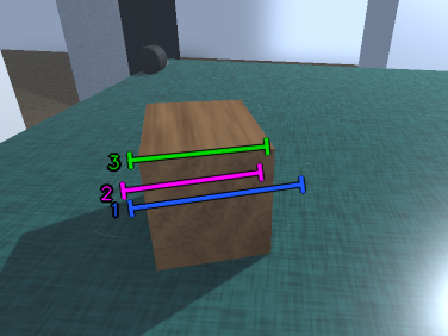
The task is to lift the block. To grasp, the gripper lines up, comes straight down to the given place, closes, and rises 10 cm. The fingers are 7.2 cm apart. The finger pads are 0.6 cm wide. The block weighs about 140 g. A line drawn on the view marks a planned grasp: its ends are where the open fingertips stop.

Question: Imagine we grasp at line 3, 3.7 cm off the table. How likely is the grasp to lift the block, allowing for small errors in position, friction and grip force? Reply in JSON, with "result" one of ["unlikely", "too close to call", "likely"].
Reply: {"result": "likely"}
